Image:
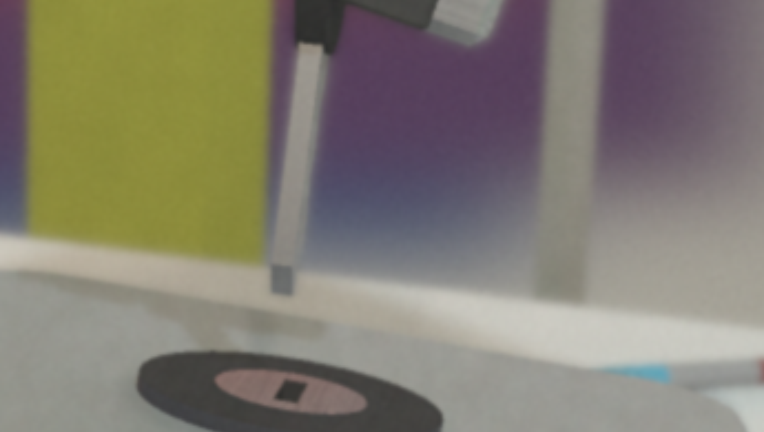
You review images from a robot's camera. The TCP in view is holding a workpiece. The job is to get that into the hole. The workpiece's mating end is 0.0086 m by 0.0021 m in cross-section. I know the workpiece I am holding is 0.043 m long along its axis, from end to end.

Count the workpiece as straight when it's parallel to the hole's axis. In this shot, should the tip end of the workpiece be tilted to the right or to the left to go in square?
It should be tilted to the left.
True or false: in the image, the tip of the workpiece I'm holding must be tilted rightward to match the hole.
False
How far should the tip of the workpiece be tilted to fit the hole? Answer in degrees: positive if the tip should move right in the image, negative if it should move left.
-1.6°
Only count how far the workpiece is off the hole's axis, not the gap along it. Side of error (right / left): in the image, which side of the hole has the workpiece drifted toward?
Left
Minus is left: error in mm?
-2 mm
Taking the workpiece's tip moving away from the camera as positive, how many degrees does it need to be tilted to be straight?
6.6°
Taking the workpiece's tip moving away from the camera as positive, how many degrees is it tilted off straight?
-6.6°
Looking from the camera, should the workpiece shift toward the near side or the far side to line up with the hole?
Near side
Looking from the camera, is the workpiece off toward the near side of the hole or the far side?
Far side
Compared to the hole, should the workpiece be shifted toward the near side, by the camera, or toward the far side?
Toward the near side, 2 mm.
